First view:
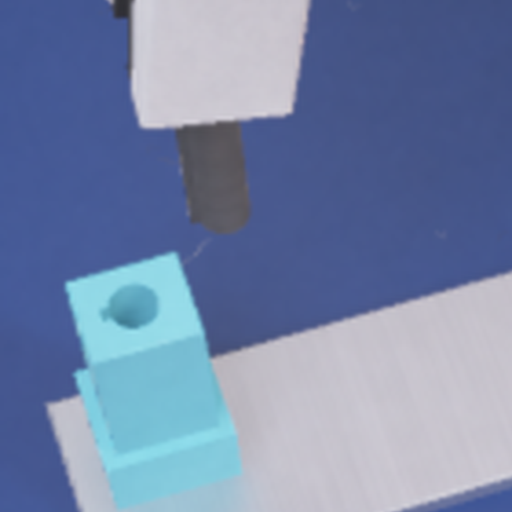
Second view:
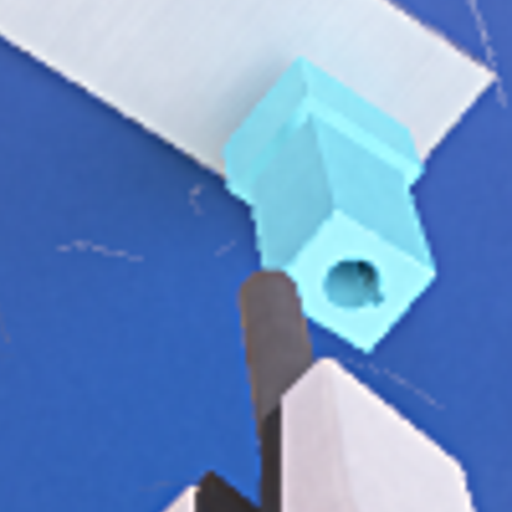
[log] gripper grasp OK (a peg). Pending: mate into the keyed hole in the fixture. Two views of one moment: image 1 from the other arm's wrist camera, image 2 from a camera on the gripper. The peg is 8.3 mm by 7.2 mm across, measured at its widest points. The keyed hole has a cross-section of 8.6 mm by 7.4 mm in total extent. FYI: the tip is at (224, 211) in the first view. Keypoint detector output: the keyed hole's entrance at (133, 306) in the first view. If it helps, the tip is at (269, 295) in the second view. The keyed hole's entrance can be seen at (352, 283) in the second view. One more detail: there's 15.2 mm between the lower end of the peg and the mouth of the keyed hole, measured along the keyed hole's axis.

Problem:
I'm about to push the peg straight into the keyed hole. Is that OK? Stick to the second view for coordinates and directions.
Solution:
Not yet. Twist the peg 4° counterclockwise, as seen from its rear end. Shift the peg 10.0 mm right and 10.8 mm to the far side. Then slide it straight in.
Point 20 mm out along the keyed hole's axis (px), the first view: (115, 221)
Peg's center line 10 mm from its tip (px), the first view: (217, 166)
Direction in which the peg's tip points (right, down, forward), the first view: [-0.02, 0.35, 0.93]
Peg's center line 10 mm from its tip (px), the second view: (277, 346)
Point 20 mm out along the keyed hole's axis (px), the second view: (376, 379)
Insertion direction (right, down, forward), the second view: [-0.11, -0.35, 0.93]
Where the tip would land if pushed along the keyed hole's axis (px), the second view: (257, 227)
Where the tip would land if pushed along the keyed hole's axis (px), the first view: (233, 276)
